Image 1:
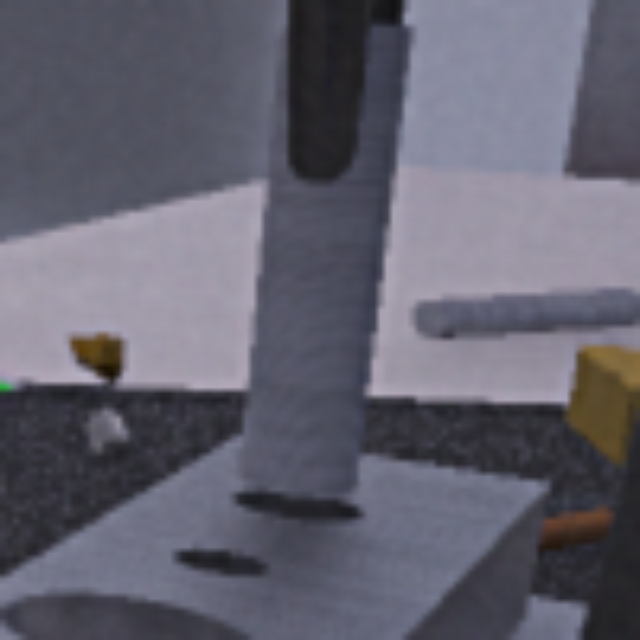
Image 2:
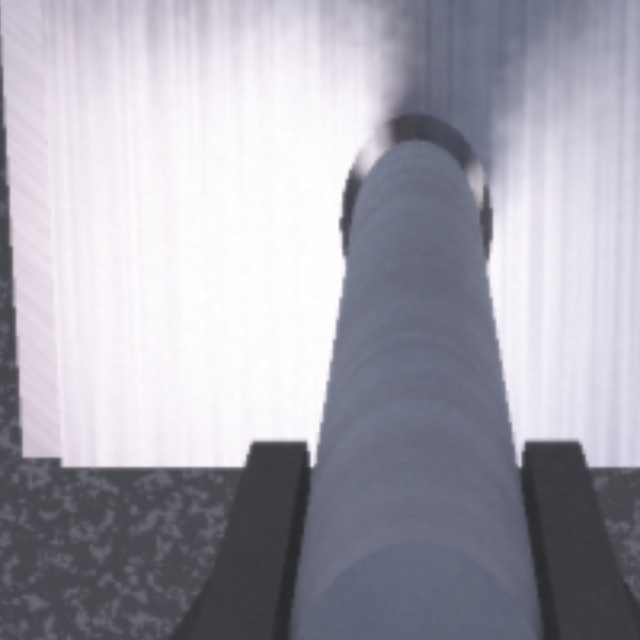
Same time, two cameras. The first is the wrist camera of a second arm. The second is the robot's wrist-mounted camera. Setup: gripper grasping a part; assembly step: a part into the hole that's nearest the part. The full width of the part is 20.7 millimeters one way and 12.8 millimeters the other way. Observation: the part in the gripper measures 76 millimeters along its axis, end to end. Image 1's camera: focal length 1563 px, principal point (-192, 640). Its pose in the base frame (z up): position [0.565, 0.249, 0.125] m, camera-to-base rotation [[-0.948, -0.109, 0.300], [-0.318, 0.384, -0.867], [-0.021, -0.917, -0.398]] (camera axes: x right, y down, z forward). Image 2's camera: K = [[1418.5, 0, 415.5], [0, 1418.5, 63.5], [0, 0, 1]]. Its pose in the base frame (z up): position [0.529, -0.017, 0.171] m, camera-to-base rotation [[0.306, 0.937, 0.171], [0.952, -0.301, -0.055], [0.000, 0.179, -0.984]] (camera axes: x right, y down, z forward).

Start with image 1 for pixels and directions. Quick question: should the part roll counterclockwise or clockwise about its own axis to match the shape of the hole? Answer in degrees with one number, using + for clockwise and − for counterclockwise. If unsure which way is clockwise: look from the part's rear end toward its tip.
0
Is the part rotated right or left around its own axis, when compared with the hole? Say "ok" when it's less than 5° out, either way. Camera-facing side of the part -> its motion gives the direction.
ok
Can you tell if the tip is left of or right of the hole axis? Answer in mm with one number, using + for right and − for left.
-0.5
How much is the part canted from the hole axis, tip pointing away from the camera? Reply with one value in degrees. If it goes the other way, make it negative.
0
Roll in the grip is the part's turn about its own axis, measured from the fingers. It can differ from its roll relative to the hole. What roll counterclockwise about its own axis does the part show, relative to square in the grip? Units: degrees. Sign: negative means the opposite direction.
0
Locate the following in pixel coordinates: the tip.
(296, 484)
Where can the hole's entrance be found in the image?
(297, 505)
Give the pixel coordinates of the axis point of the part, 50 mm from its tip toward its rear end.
(327, 193)
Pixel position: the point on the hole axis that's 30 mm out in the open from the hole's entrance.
(315, 337)
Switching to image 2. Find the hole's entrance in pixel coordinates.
(416, 226)
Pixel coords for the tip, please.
(416, 242)
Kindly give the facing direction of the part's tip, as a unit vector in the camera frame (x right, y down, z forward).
[0.00, -0.18, 0.98]
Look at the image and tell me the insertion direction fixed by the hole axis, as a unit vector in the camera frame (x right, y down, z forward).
[0.00, -0.18, 0.98]
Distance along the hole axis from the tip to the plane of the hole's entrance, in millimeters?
3.8 mm
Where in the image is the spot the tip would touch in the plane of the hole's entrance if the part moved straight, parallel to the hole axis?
(416, 231)
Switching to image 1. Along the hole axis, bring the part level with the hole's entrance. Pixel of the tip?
(294, 504)
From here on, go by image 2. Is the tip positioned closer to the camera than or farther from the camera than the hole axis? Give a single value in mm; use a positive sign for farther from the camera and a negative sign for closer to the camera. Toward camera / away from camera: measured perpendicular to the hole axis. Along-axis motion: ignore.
0.5
